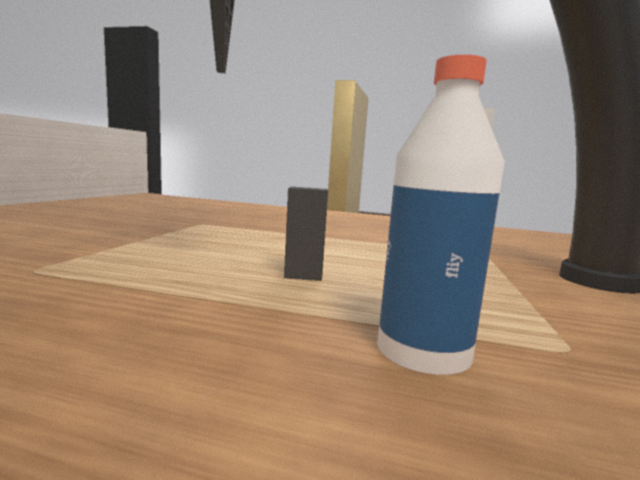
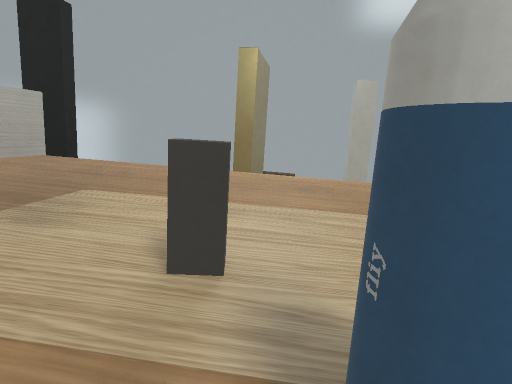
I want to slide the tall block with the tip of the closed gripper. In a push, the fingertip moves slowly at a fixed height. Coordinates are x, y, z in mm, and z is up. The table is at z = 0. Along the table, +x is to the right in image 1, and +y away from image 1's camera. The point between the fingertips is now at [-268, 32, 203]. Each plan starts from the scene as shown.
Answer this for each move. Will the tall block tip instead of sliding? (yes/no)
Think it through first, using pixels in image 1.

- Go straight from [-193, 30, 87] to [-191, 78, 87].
Center of mass: [306, 233]
Path: [296, 204] to [300, 199]
The push is 87 mm up, and the edge of the base is 16 mm past the center of mass.
Tipping takes table friction over about 0.2, and most tables have more.
Answer: yes

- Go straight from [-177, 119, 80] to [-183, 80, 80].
Center of mass: [306, 233]
Path: [313, 202] to [308, 205]
The push is 80 mm up, and the edge of the base is 15 mm past the center of mass.
Tipping takes table friction over about 0.2, and most tables have more.
Answer: yes
